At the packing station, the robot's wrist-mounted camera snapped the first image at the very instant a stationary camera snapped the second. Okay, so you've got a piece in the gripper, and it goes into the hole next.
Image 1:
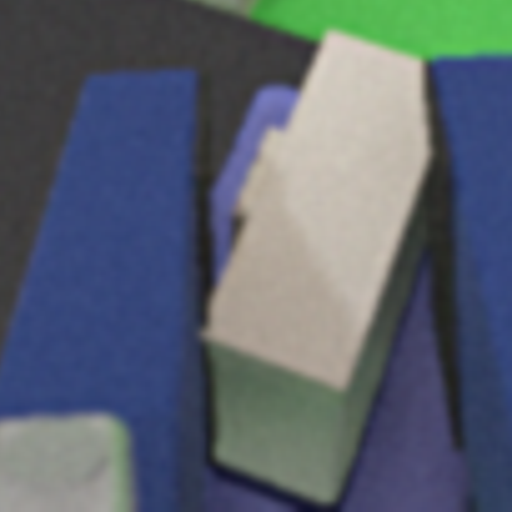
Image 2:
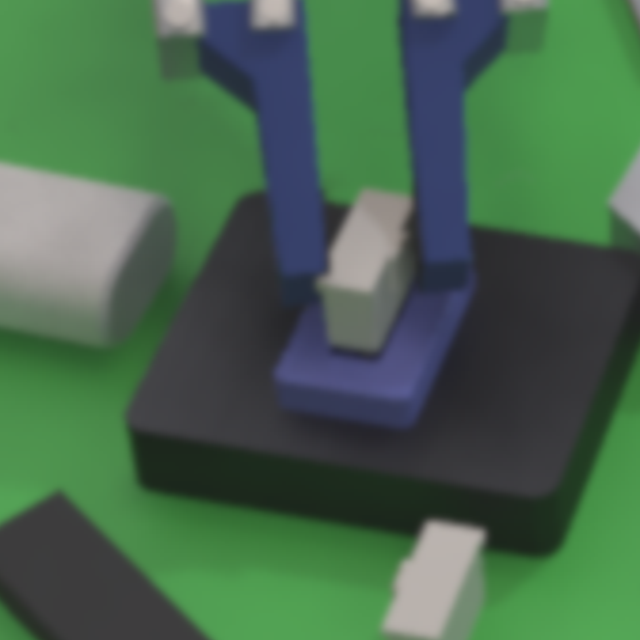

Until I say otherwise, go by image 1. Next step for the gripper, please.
It's lined up and straight, so slide it straight in.
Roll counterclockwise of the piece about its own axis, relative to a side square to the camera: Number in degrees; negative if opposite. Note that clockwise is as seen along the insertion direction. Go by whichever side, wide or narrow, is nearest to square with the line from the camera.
-16
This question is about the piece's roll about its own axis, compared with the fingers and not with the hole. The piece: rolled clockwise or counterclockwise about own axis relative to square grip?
Clockwise
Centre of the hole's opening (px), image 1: [327, 343]
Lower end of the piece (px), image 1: [327, 330]
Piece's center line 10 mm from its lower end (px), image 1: [333, 240]
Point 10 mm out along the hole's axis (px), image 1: [333, 255]
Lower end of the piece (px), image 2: [374, 304]
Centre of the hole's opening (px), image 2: [374, 312]
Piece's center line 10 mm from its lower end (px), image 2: [369, 260]
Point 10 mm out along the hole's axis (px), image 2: [369, 269]
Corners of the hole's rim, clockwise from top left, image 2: [370, 264], [421, 272], [379, 363], [326, 354]
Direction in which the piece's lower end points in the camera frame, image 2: [-0.02, 0.76, 0.65]
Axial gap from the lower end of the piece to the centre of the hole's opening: 1.8 mm
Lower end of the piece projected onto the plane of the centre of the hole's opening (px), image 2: [375, 312]
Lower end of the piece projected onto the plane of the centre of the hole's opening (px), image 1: [326, 345]
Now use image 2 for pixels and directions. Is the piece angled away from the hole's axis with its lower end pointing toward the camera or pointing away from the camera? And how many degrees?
0°
